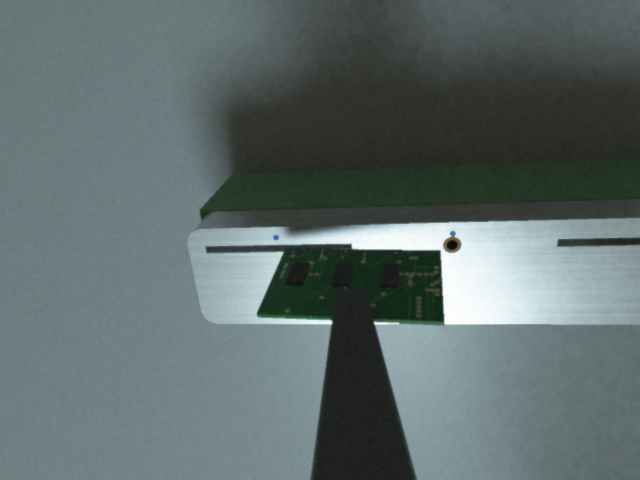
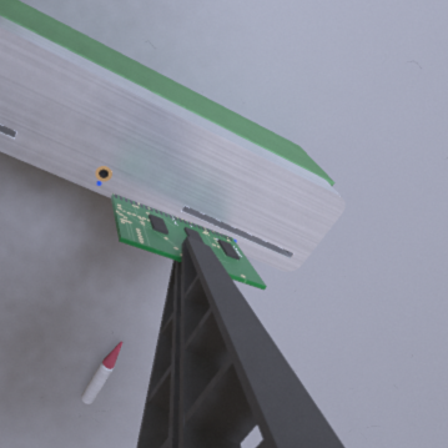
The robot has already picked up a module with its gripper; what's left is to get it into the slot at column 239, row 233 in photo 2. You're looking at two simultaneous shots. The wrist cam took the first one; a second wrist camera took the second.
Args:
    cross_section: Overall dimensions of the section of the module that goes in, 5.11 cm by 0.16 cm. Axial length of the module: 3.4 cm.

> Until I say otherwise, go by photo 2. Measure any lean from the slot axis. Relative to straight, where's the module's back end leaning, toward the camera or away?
It's leaning toward the camera.

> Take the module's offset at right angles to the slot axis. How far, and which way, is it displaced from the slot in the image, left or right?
22.7 mm left

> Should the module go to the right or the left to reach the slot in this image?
The right

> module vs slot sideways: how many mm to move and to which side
22.7 mm, right

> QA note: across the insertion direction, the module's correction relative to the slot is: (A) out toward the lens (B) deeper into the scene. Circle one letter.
B

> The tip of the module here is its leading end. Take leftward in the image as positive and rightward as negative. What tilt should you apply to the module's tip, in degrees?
-8.6°

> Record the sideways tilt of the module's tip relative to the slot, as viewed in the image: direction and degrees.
Left, 8.6°
